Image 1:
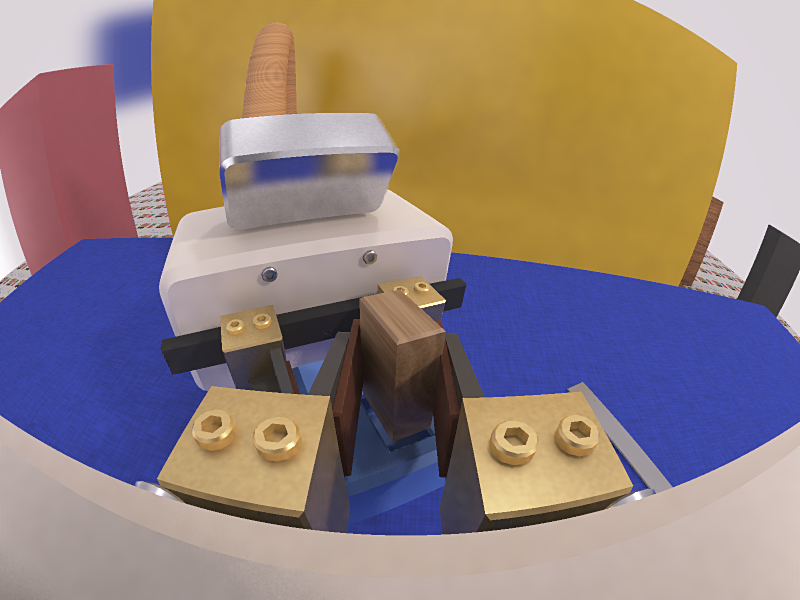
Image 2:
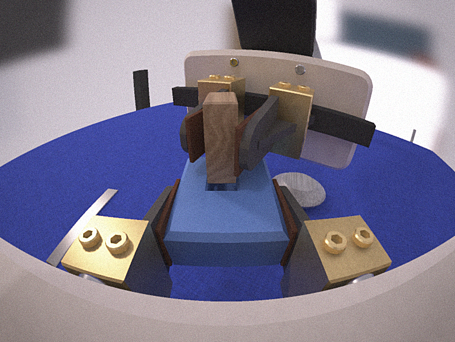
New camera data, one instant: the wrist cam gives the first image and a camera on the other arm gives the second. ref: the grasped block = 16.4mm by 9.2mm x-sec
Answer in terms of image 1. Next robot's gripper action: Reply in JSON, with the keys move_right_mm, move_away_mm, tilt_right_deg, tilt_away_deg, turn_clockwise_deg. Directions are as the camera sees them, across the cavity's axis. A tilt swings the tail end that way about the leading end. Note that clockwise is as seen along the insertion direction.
{"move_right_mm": -0.2, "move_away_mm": 0.0, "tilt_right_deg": 0, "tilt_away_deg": 0, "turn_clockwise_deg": 0}

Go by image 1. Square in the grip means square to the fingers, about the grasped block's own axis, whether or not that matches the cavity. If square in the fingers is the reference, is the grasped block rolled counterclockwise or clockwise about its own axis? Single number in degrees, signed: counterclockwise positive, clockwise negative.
27
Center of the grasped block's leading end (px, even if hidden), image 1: (394, 410)
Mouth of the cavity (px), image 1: (393, 415)
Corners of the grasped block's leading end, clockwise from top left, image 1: (365, 394), (395, 385), (426, 428), (393, 440)
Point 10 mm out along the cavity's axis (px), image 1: (394, 384)
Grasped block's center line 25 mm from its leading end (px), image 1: (399, 318)
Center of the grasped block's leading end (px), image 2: (222, 170)
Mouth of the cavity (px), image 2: (222, 174)
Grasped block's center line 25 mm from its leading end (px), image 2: (221, 101)
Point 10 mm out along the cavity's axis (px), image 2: (222, 150)
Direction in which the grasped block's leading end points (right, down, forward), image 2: [0.00, 0.82, 0.57]
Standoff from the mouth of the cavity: 2 mm
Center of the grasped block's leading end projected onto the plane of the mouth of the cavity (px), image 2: (222, 174)
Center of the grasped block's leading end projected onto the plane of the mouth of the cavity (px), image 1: (394, 415)
